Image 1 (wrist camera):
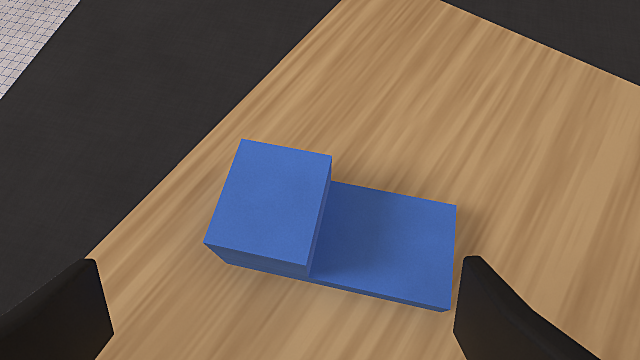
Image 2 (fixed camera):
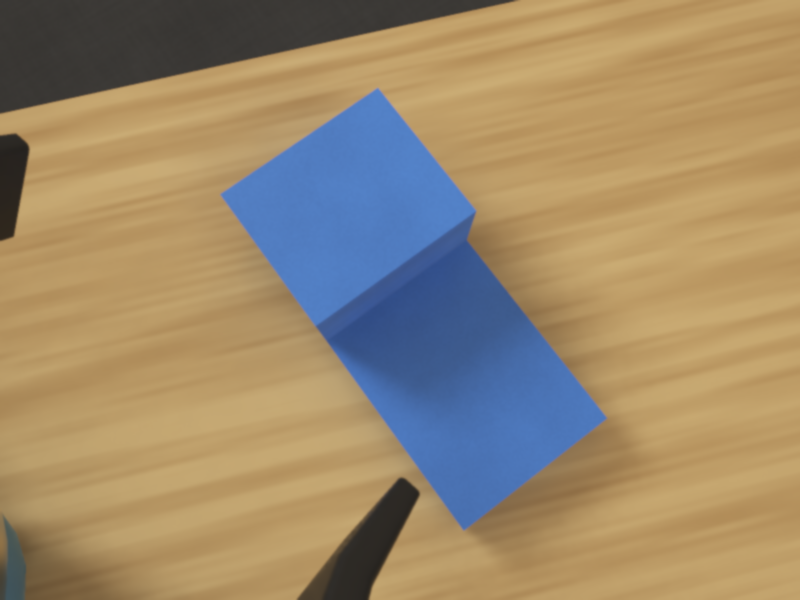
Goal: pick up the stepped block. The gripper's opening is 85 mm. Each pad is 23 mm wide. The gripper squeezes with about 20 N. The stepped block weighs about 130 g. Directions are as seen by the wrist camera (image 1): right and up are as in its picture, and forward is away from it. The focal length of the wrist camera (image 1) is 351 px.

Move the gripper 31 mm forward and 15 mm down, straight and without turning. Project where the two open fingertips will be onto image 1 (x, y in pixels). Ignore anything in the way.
(163, 311) and (421, 310)

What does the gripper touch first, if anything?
Nothing

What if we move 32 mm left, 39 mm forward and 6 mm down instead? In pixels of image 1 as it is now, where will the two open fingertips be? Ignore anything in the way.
(83, 277) and (323, 276)

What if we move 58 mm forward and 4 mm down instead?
(192, 261) and (401, 259)
